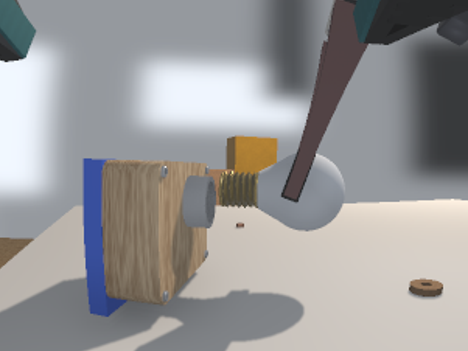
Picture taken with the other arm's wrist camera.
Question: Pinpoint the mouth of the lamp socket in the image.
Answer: (210, 202)
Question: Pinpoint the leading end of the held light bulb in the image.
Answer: (222, 189)
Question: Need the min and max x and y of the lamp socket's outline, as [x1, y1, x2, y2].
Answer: [206, 181, 215, 223]
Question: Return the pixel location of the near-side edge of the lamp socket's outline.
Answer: (206, 202)
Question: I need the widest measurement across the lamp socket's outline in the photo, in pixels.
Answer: 42
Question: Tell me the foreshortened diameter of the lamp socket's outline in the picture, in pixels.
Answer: 9
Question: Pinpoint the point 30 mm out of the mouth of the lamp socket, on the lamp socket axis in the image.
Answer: (257, 203)
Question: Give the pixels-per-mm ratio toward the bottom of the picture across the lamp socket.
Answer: 1.6
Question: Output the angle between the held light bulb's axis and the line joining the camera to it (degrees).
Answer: 79
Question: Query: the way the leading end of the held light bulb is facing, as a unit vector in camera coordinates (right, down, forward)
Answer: [-1.00, -0.03, 0.09]
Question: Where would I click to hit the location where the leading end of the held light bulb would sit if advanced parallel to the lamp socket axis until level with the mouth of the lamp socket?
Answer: (218, 188)
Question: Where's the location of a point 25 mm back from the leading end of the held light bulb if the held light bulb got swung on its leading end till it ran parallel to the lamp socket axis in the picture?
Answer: (257, 190)
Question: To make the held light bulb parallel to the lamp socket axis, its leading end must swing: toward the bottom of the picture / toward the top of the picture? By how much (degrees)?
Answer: 0°
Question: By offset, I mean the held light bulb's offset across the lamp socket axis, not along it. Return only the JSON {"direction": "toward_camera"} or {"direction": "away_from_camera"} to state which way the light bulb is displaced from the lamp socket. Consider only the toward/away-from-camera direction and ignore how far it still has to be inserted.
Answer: {"direction": "away_from_camera"}
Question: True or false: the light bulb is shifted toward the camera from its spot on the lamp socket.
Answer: False
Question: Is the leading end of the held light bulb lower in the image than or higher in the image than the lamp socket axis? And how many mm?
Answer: 9 mm higher
